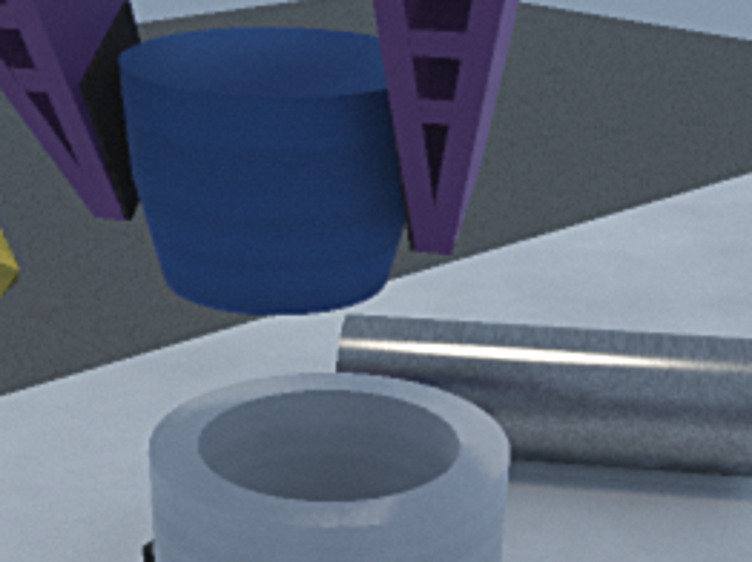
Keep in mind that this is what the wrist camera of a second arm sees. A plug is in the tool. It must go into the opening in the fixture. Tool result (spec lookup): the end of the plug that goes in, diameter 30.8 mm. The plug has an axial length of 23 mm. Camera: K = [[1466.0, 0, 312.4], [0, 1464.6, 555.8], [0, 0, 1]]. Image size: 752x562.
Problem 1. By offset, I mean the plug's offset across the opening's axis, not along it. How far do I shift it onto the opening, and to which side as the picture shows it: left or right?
6.1 mm to the right
